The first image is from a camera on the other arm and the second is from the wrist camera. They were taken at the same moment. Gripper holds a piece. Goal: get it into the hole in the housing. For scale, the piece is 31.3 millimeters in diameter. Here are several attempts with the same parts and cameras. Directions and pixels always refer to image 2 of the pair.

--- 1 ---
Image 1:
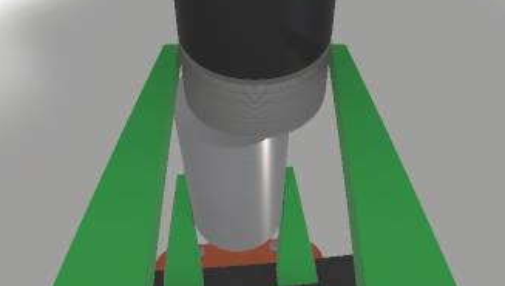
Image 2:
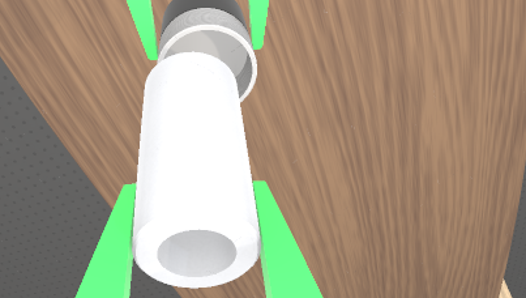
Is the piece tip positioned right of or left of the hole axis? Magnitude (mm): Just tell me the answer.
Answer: Left, 5.8 mm
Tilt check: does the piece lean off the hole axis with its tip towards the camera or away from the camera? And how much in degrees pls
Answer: Towards, 6.6°
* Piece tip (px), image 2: (190, 91)
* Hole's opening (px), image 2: (207, 72)
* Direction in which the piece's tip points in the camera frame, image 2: [-0.04, -0.71, 0.71]

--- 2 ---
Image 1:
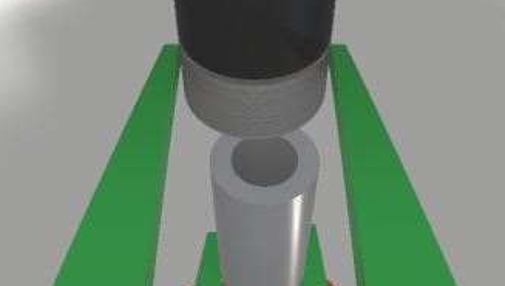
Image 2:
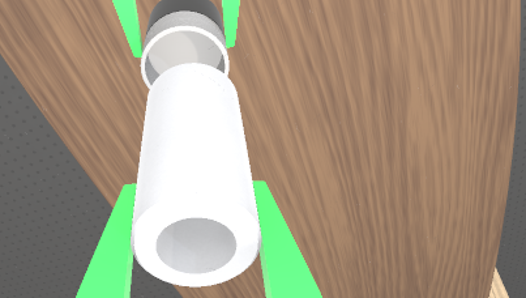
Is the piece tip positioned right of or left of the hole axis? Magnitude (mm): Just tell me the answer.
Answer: Right, 2.8 mm
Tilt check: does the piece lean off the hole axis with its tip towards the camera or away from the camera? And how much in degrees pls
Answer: 0.0°
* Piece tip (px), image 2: (192, 104)
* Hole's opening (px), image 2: (184, 67)
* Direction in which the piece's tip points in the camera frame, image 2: [-0.04, -0.62, 0.78]

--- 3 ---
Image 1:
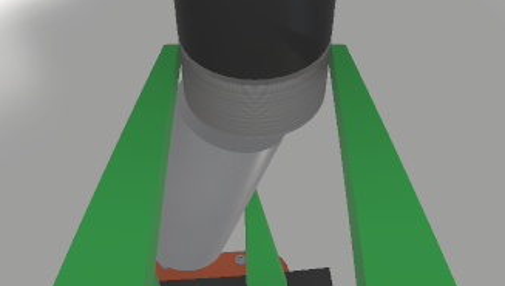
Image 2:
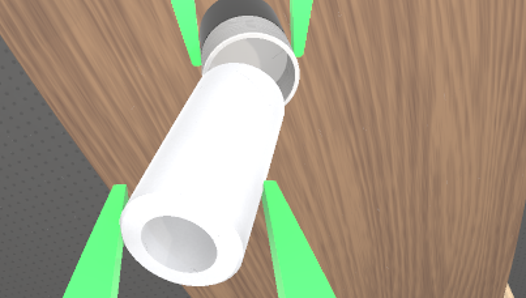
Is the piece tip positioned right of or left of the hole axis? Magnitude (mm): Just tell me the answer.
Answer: Left, 6.1 mm
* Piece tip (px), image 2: (239, 104)
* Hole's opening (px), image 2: (251, 78)
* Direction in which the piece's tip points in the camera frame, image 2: [0.26, -0.61, 0.74]

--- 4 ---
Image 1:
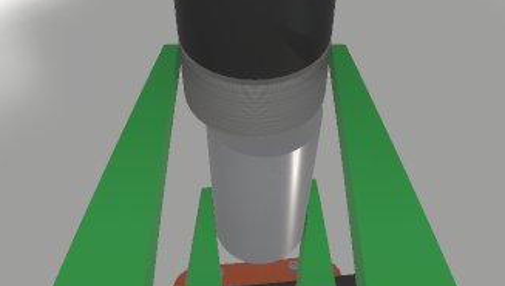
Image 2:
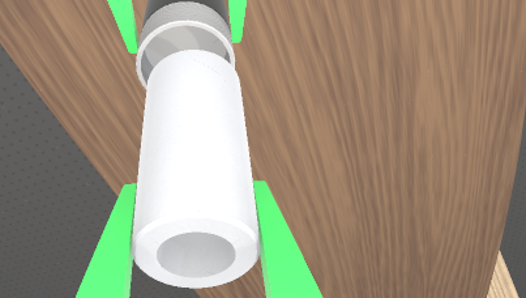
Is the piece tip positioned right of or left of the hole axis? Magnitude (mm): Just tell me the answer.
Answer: Right, 2.7 mm
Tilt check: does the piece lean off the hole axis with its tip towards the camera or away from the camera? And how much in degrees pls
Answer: Towards, 4.3°
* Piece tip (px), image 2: (193, 89)
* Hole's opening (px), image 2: (185, 66)
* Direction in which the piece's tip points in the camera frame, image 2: [-0.03, -0.72, 0.69]

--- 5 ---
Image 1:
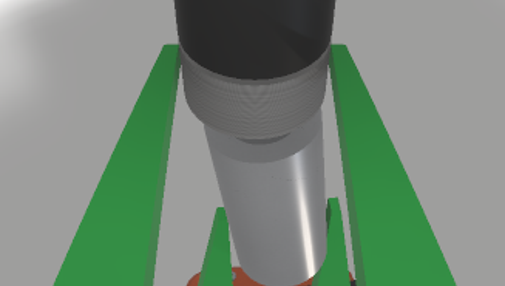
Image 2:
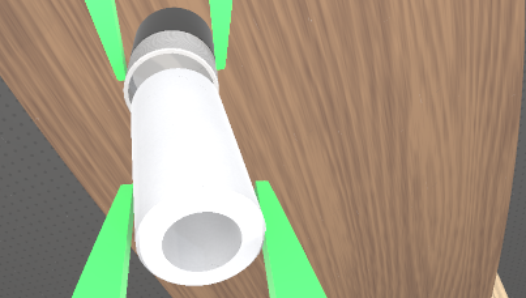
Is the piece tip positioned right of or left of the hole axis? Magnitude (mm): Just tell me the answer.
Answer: Right, 2.1 mm
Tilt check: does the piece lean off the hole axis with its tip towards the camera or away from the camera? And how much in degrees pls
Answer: Away, 3.1°
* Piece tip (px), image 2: (176, 110)
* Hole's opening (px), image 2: (171, 92)
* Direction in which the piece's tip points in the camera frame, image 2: [-0.14, -0.58, 0.80]

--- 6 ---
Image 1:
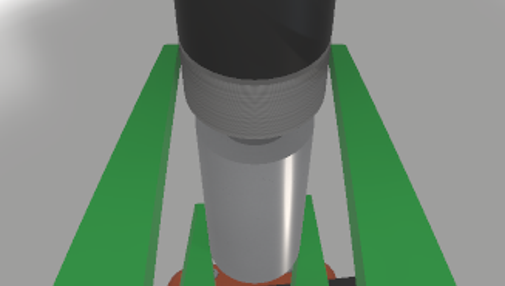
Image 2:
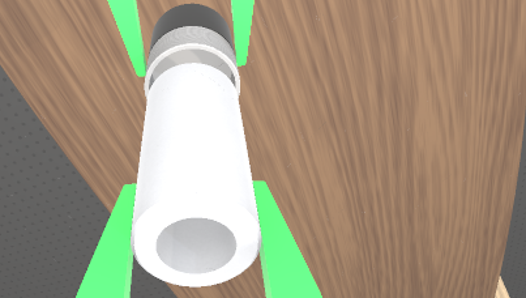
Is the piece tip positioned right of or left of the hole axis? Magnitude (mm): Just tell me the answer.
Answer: 0.0 mm
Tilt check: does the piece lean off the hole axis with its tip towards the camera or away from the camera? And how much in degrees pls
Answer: 0.0°
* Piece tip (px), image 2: (192, 104)
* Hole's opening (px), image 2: (192, 88)
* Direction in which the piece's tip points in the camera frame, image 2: [-0.04, -0.62, 0.78]
